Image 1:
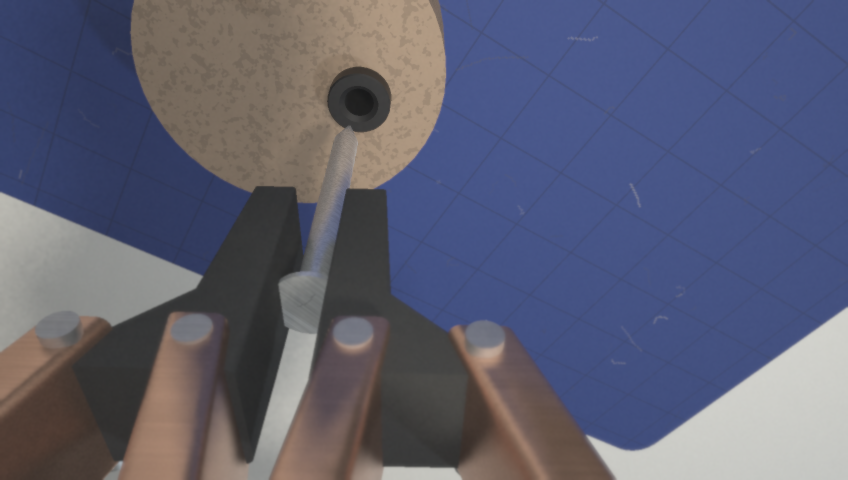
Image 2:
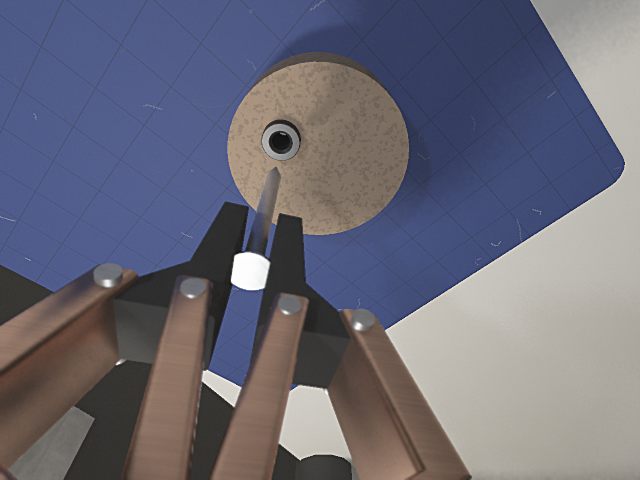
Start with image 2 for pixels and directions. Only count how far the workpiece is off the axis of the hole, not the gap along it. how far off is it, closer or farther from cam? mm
farther, 3 mm

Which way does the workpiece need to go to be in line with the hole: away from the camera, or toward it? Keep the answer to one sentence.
It needs to go toward the camera.
